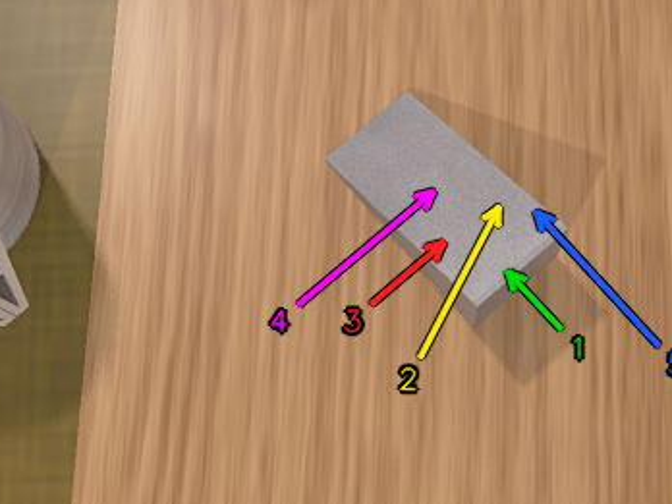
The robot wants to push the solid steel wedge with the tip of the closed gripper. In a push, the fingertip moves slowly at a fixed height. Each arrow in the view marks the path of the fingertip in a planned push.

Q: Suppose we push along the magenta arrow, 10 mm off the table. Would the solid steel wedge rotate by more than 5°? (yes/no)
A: yes
